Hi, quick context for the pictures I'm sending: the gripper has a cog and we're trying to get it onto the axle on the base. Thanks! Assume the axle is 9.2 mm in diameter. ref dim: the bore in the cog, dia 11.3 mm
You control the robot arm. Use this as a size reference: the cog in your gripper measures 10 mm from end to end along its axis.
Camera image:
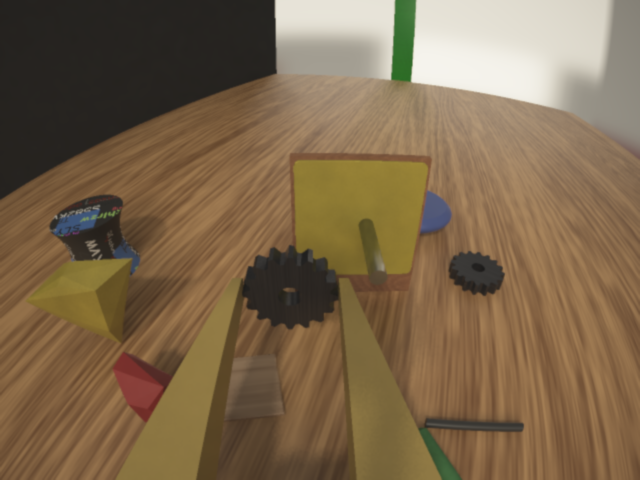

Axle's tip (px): (378, 277)
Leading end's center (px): (291, 283)
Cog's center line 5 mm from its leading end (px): (290, 290)
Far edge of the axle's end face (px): (378, 284)
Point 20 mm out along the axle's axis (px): (384, 305)
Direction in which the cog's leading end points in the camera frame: [-0.02, -0.55, 0.83]
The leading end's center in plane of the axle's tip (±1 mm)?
No
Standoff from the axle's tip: 3.1 mm
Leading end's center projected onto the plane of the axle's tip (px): (291, 279)
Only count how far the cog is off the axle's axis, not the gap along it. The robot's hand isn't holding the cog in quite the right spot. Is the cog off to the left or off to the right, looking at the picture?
It's off to the left.
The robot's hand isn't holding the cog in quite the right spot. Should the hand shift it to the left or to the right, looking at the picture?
It should shift it to the right.
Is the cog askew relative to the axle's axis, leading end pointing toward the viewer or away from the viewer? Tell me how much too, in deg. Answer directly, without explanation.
0°
